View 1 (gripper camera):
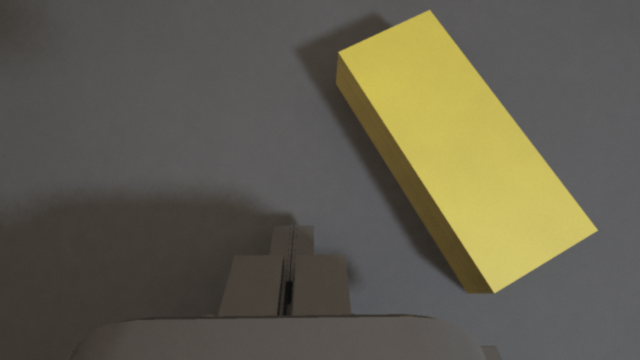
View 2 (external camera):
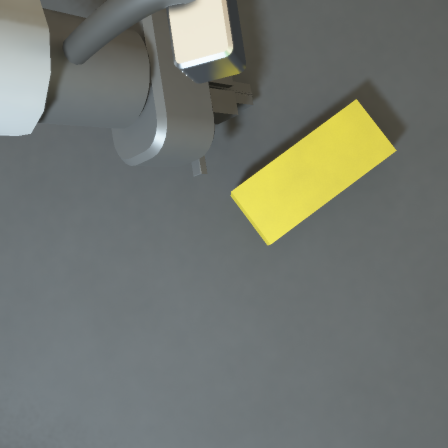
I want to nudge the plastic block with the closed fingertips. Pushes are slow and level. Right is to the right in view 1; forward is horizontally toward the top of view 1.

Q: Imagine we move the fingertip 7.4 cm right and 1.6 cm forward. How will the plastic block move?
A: It slides, and turns counterclockwise by about 30° (seen from above).

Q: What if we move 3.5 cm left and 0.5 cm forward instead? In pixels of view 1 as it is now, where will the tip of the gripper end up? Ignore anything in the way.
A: (211, 224)

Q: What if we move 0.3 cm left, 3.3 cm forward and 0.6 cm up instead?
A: (288, 155)

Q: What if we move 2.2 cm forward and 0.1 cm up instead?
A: (295, 183)
